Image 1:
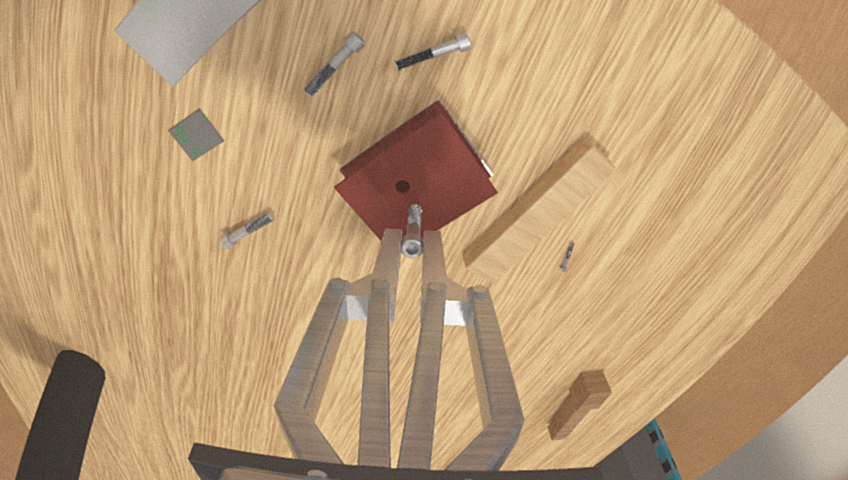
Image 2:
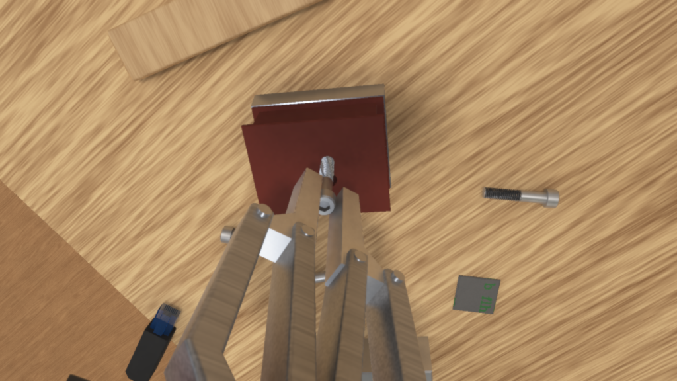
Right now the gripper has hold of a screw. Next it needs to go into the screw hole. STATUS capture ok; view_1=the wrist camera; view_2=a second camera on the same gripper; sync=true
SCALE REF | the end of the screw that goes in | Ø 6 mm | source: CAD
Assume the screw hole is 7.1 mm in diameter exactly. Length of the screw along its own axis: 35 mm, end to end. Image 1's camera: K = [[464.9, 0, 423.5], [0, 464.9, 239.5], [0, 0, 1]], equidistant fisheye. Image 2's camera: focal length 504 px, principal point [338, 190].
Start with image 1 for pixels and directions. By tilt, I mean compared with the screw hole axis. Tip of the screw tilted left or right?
Right
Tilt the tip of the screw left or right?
Left
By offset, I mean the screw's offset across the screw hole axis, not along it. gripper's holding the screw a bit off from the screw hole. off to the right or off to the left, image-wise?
to the right
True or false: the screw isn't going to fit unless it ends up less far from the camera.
True
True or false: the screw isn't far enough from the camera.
False
